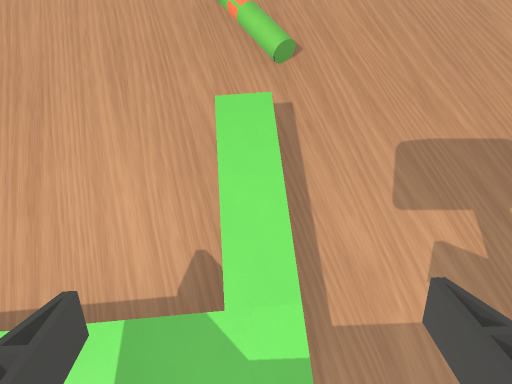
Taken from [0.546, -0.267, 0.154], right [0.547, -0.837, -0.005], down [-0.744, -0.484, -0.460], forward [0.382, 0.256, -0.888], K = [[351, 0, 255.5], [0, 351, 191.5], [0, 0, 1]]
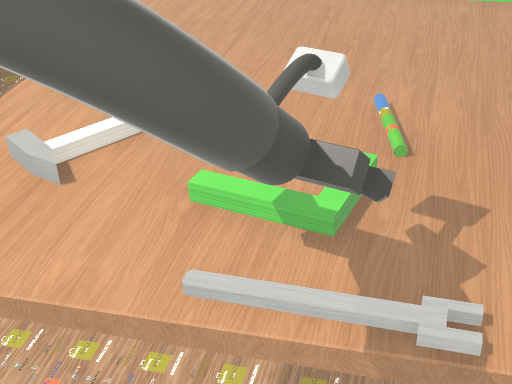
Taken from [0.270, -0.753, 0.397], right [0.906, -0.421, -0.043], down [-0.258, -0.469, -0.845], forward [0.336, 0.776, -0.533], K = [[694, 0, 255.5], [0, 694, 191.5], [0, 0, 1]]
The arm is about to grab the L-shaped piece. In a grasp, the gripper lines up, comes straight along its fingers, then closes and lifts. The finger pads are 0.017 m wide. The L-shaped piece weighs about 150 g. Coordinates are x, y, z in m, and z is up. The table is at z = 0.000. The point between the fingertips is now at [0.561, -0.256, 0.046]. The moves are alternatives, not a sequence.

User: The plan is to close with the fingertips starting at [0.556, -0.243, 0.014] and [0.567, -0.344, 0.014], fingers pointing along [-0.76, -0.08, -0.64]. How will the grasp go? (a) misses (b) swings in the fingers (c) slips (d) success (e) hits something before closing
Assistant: e

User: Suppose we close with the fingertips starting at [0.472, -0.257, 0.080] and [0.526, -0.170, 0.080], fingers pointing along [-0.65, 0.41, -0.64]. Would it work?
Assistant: No

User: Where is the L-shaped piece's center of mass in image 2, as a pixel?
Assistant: [297, 194]

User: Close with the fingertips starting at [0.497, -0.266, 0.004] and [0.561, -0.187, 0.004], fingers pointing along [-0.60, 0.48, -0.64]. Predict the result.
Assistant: A finger hits the table on the way in.

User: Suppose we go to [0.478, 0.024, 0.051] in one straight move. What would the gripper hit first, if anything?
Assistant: Nothing

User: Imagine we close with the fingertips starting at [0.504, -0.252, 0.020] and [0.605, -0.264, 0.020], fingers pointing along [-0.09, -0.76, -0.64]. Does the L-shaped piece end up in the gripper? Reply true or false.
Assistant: false

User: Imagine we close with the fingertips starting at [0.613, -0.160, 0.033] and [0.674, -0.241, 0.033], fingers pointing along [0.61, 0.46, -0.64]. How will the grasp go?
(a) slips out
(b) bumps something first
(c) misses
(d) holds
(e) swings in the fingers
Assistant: c

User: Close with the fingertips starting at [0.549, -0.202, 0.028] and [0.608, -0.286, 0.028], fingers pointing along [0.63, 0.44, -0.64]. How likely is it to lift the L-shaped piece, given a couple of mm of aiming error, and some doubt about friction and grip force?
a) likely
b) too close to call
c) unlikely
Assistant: b
